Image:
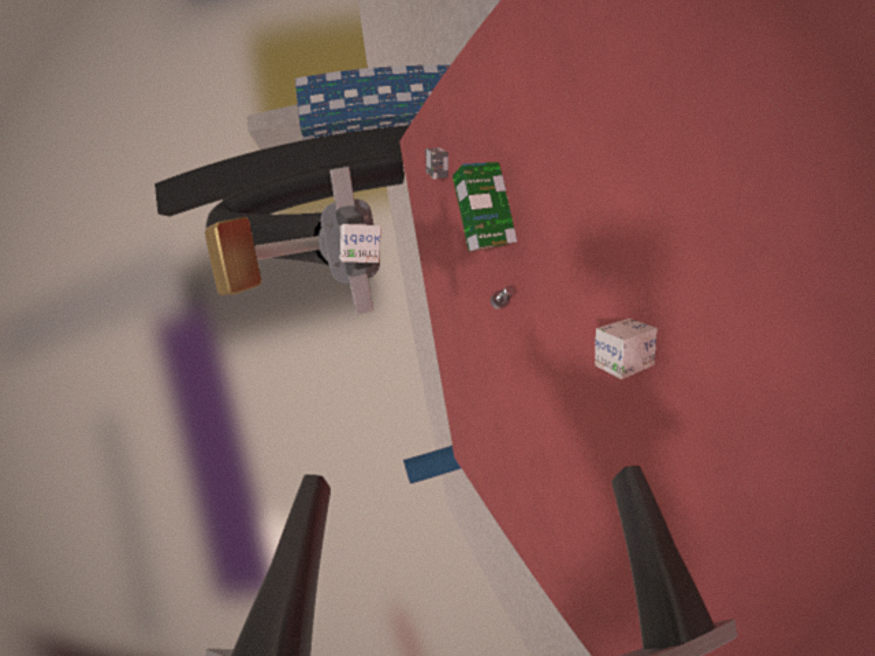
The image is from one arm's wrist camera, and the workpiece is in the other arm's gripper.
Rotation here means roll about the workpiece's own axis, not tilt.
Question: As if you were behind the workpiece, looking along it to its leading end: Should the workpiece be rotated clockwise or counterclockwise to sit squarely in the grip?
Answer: clockwise
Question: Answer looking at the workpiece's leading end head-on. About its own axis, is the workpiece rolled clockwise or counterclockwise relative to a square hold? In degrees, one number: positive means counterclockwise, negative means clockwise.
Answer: -13.0
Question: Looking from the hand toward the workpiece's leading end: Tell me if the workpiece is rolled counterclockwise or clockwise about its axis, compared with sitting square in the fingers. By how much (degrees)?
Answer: counterclockwise, 13.0°
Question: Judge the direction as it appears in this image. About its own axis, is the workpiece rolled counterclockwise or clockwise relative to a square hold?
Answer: clockwise
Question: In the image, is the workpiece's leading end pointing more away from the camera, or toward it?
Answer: toward
